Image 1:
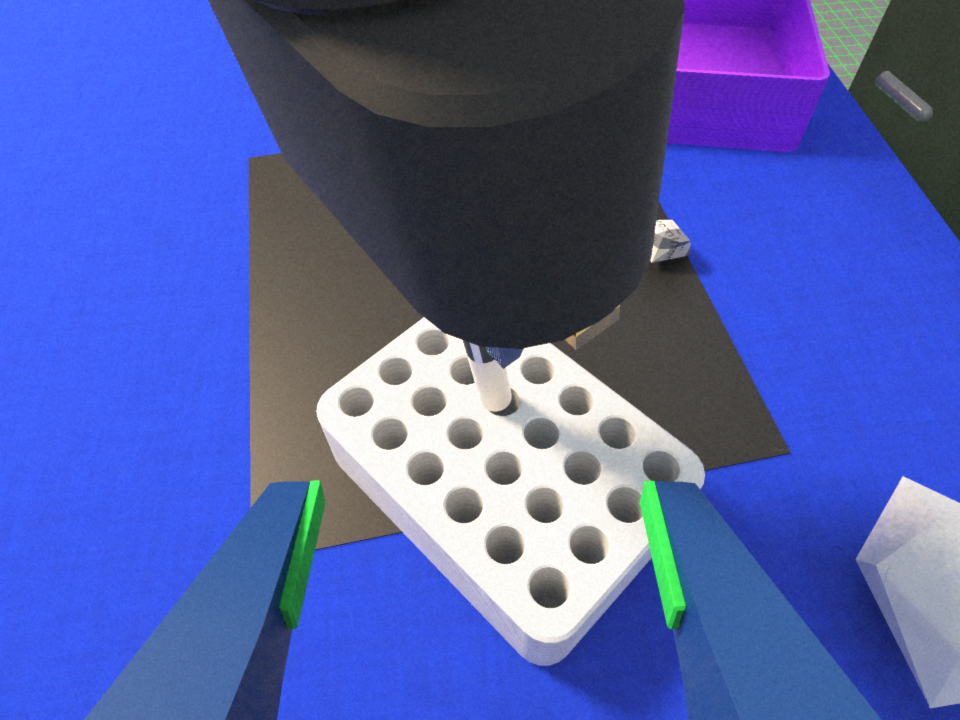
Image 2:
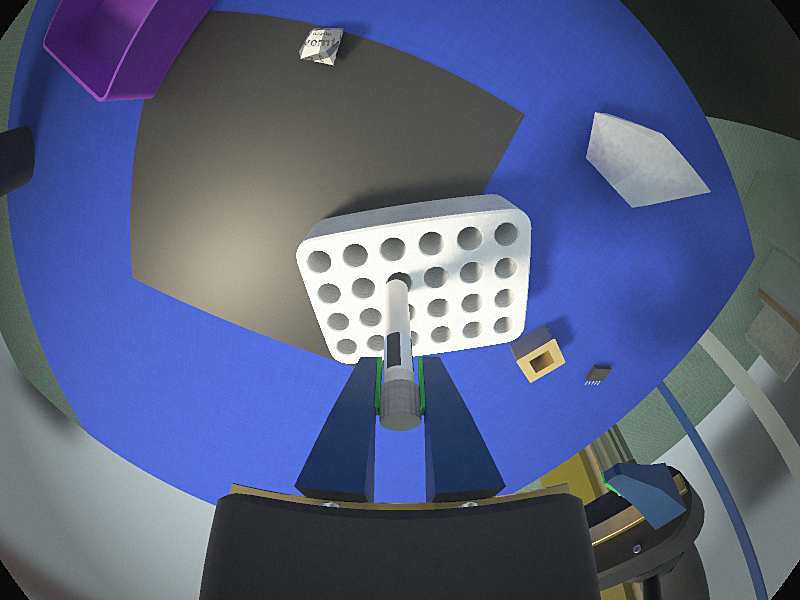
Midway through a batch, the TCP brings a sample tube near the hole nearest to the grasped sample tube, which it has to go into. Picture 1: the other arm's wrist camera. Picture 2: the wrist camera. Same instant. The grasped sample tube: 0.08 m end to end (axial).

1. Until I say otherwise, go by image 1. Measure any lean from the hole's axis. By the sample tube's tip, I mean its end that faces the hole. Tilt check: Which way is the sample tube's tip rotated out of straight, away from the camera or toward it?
The tip is rotated 5.7° away from the camera.

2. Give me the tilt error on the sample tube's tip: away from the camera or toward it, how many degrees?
Away from the camera, 5.7°

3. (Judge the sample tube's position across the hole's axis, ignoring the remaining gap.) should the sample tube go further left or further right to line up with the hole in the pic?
further right

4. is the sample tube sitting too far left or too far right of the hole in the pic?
too far left

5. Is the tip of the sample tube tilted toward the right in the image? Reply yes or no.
yes

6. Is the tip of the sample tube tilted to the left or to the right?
The tip is tilted to the right.

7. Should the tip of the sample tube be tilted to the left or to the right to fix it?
The tip should be tilted to the left.
